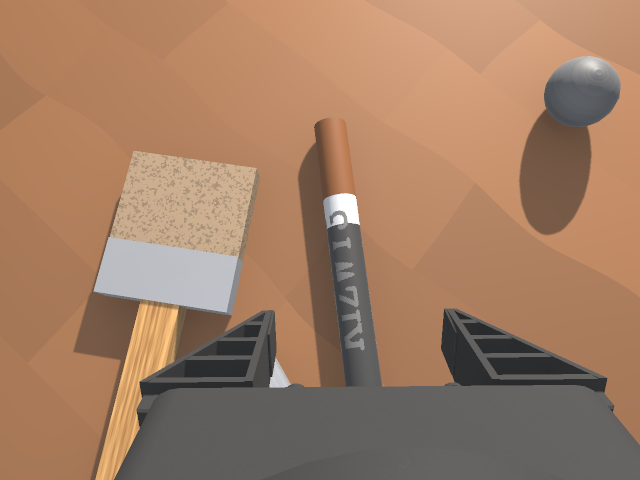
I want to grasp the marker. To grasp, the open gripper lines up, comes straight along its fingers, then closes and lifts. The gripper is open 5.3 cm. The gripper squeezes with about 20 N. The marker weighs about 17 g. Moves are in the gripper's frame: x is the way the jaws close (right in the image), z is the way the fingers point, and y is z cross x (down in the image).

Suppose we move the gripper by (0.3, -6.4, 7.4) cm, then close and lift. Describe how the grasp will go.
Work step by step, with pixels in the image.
Open fingertips: (291, 105) and (419, 103)
Their height above the table: 5.1 cm
Way in: clear.
Between the pads: nothing. They close 5.4 cm to the side of it.
Answer: The fingers miss it, and close on air.

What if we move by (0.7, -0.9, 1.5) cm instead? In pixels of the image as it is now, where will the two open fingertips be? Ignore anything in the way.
(300, 283) and (455, 282)

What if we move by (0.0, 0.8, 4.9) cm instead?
(287, 286) and (414, 285)

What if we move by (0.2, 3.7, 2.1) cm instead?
(291, 387) and (429, 386)

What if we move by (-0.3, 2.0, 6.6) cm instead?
(285, 295) and (401, 294)
